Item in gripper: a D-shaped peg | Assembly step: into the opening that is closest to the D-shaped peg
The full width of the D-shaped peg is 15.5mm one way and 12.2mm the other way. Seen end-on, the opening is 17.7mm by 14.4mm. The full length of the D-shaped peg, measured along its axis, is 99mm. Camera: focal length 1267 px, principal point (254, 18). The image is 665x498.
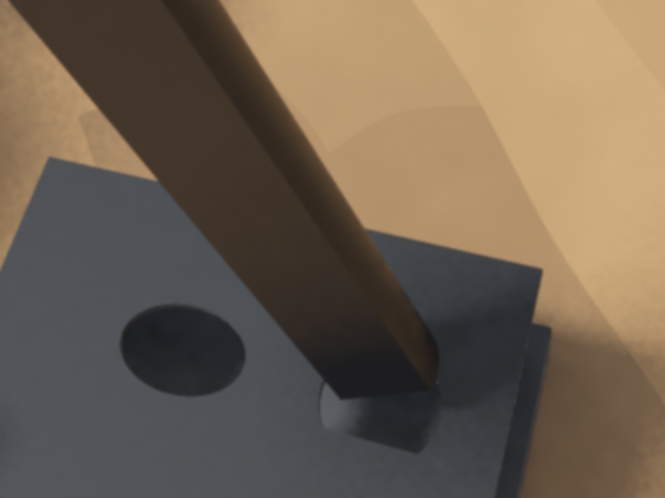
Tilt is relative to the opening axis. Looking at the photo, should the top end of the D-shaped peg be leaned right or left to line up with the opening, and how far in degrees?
Right, 9°

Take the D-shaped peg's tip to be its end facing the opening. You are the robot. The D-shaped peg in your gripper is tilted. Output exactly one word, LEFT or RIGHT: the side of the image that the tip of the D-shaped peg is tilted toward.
RIGHT

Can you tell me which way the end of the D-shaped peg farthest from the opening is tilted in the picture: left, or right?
Left

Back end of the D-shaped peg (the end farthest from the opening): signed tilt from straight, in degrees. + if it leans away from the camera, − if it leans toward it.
10°

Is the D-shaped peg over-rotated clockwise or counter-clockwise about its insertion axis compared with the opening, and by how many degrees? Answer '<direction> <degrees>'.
counter-clockwise 17

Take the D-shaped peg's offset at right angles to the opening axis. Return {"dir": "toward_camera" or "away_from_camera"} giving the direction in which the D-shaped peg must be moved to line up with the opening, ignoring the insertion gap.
{"dir": "toward_camera"}

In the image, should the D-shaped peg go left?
Yes

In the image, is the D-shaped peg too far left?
No

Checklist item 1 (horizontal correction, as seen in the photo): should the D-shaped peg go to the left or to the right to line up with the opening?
Left
